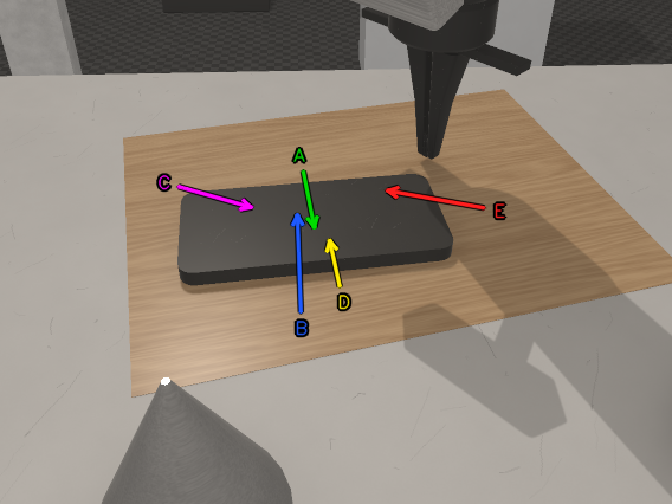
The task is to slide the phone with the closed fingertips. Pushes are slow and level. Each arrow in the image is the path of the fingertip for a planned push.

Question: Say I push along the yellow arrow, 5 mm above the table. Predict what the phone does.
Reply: It slides, and turns counterclockwise by about 10° (seen from above).
